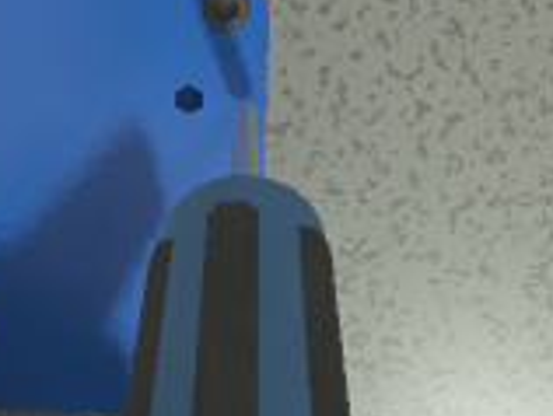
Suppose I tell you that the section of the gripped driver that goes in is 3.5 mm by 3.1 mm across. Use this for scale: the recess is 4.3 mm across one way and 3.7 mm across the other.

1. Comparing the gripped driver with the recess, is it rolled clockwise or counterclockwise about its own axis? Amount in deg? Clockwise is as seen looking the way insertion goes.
Can't tell exactly from this view: probably between 9° clockwise and 25° counterclockwise. I'd look again from closer, or from another side.
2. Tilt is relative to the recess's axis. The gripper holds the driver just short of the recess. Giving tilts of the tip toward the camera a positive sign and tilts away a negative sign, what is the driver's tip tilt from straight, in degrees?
+5°
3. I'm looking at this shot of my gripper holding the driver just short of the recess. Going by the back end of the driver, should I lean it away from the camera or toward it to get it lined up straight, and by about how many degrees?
Toward the camera, 5°
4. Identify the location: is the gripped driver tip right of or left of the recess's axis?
right
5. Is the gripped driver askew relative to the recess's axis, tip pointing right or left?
left
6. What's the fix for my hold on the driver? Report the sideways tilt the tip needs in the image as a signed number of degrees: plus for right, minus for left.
3°
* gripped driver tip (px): [246, 113]
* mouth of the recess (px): [188, 99]
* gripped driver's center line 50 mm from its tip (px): [242, 335]
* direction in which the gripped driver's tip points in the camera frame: [0.02, -0.59, 0.81]
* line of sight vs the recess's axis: 18°
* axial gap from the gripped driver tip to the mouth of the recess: 3 mm
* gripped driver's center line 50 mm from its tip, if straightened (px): [222, 288]
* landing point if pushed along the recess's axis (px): [247, 107]
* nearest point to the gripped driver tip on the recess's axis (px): [186, 105]
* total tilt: 6°
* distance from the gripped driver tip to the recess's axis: 8 mm
